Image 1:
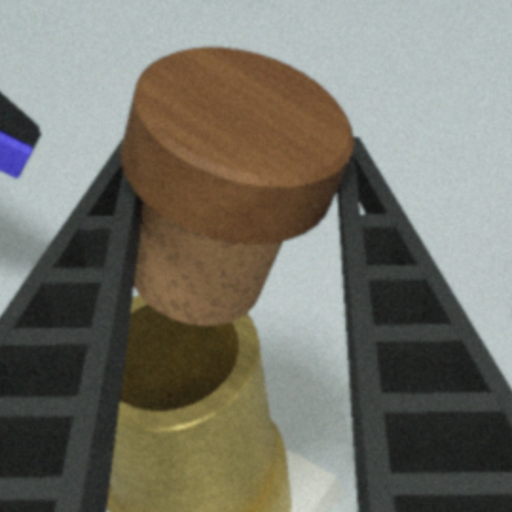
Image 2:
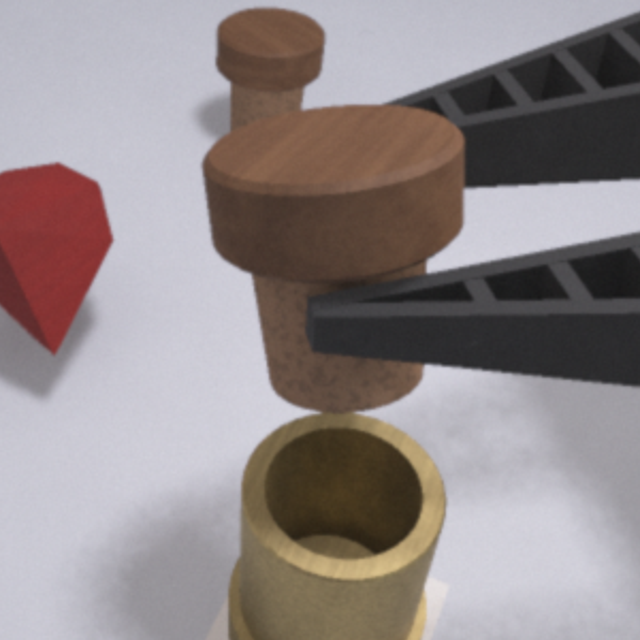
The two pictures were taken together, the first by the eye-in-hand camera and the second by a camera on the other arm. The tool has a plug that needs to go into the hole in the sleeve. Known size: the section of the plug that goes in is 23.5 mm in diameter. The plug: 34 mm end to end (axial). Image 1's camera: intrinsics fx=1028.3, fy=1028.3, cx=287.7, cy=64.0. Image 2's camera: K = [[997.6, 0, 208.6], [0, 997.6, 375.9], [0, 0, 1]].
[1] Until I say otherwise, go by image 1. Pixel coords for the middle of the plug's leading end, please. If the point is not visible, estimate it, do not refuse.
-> (195, 273)
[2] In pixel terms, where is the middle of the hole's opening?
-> (169, 351)
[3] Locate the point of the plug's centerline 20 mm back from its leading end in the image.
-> (225, 179)
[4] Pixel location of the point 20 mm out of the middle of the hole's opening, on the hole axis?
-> (151, 271)
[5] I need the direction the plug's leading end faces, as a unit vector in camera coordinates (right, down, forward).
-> [-0.27, 0.82, 0.51]
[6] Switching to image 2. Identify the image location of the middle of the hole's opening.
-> (343, 490)
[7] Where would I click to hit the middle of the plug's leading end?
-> (345, 371)
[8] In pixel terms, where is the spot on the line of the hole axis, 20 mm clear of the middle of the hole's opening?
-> (355, 408)
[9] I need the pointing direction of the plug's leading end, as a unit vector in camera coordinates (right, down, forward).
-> [0.13, 0.86, 0.50]
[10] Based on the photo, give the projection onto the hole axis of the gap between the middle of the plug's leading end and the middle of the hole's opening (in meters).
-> 0.0195
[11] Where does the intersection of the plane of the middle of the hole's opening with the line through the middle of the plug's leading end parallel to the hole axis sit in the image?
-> (334, 452)
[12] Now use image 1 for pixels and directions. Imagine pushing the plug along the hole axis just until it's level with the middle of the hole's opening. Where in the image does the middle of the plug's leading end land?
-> (210, 352)
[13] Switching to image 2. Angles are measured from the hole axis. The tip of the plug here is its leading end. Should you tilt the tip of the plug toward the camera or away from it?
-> away
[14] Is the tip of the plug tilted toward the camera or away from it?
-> toward
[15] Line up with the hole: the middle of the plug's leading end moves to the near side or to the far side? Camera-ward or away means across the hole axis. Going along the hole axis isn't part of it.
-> near side
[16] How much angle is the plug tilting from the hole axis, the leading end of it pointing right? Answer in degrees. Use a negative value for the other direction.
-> 10
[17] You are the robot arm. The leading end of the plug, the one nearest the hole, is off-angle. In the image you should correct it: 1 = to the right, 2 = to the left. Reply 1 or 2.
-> 2
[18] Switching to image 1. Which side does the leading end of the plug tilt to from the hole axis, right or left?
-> left
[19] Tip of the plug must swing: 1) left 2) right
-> 2
